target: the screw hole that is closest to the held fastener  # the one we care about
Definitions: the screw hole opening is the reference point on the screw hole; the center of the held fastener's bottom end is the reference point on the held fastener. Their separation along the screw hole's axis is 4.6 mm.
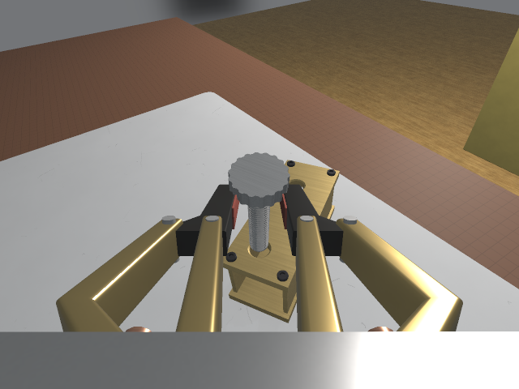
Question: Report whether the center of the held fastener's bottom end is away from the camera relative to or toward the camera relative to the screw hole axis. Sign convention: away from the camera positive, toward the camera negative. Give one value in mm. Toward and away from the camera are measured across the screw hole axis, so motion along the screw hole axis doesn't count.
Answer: 0.0
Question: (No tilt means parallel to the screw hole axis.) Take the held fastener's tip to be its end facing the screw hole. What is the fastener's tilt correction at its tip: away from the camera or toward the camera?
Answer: The tip needs 9° toward the camera.
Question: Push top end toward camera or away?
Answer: away
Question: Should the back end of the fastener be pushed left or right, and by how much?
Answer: Left, 3°
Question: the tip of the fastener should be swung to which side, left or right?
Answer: right
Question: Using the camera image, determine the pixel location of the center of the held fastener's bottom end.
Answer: (259, 243)
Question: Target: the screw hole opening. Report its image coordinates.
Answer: (259, 248)
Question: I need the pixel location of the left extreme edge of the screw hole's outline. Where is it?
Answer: (249, 249)
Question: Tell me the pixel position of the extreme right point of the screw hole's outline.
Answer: (269, 247)
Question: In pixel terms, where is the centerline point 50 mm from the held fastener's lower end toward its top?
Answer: (258, 193)
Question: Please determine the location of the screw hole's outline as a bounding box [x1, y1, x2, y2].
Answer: [249, 240, 269, 256]
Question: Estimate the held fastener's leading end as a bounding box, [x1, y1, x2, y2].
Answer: [249, 236, 268, 252]
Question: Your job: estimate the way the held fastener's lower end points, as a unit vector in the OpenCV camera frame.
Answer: [0.00, 0.63, 0.77]
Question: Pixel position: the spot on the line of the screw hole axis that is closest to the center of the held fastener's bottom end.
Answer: (259, 243)
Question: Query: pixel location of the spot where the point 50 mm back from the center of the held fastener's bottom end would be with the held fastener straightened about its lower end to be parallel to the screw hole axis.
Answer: (252, 183)
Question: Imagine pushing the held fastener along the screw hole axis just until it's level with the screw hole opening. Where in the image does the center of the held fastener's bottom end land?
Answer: (259, 248)
